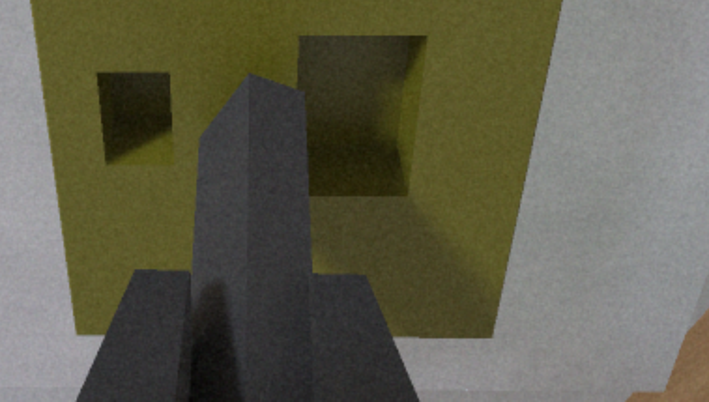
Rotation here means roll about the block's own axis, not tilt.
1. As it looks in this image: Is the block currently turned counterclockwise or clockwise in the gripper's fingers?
clockwise
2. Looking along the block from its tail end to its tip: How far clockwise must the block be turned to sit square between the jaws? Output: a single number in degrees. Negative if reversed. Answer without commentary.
-26.6
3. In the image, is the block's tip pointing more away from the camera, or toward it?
away
